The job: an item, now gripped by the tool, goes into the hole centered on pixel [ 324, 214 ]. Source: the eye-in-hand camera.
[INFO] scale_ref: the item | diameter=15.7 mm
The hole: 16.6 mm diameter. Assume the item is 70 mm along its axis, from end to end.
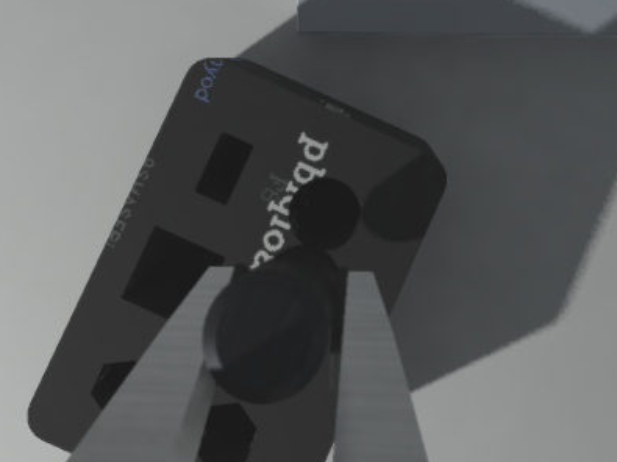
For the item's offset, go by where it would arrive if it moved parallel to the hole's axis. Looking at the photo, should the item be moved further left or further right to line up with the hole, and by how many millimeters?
Further right, 4 mm

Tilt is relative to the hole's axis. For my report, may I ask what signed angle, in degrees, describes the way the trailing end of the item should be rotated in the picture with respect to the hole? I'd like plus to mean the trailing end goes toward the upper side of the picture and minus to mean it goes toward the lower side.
-11°

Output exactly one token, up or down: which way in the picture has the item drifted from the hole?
down

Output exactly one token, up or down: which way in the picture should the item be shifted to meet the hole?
up

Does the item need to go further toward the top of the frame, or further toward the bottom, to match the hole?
Further toward the top
